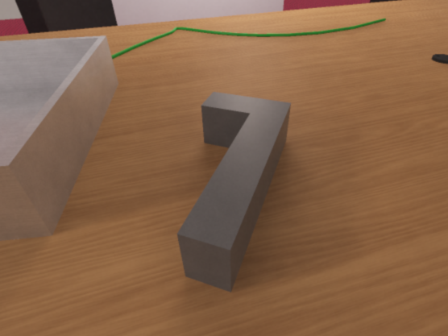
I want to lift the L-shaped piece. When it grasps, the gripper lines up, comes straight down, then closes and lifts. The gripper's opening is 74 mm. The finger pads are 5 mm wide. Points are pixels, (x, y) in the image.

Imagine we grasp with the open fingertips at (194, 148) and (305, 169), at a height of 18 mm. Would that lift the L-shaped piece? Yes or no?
Yes
